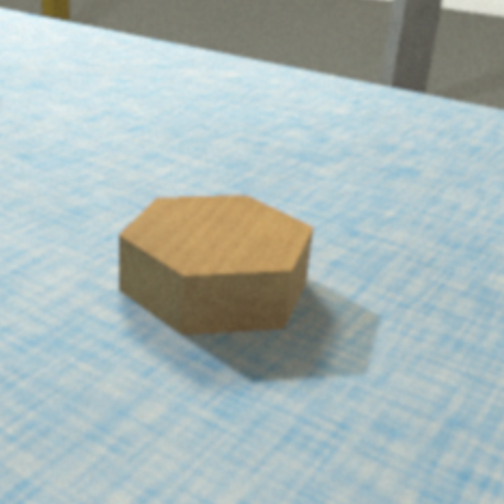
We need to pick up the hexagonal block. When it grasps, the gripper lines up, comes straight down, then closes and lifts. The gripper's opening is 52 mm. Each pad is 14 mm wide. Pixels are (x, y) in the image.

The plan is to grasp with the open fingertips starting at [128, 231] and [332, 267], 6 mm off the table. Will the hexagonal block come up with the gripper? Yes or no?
Yes
